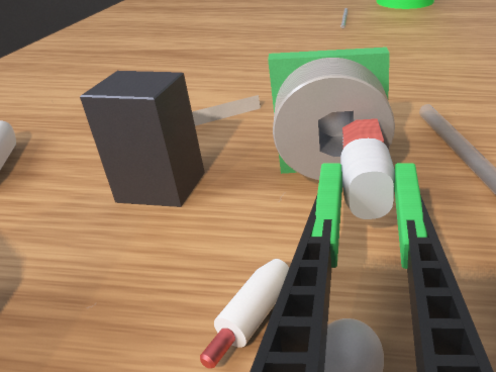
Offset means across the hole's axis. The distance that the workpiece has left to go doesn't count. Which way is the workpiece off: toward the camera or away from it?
Away from the camera, 4.1 mm.
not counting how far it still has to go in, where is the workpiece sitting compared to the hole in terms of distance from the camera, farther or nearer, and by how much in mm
farther, 4.1 mm
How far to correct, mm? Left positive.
9.2 mm
